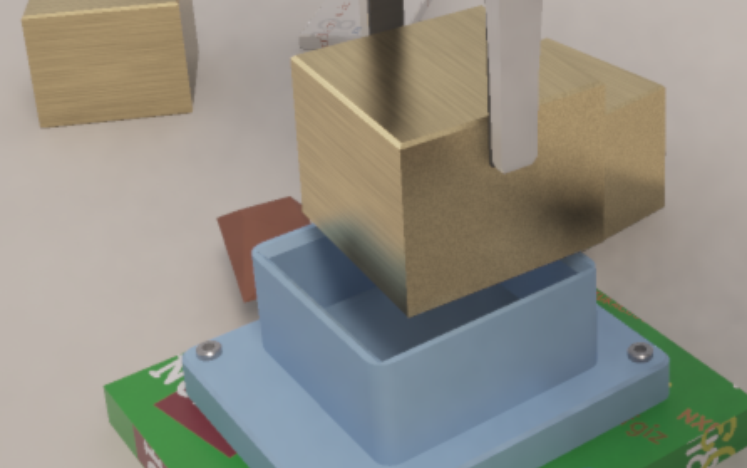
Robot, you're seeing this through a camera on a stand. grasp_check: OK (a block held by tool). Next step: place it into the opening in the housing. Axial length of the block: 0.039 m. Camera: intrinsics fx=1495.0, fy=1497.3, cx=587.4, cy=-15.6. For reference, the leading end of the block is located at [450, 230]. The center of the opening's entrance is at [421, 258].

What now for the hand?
Twist the block 3 deg counterclockwise, as seen from its upper end. Shift the block 0.0066 m left and 0.0042 m to the near side. Then push it straight in.
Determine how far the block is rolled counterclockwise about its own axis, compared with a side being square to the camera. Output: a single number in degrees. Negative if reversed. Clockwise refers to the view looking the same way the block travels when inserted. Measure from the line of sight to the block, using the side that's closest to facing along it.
29
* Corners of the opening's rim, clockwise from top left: [267, 250], [453, 178], [579, 266], [382, 354]
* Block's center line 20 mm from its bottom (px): [448, 148]
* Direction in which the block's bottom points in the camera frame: [-0.01, 0.92, 0.39]
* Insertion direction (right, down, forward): [0.02, 0.93, 0.38]
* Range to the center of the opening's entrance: 32.5 cm
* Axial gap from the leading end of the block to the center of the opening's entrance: 0.0037 m
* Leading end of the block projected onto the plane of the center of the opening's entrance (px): [451, 244]
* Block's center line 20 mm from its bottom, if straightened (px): [445, 147]
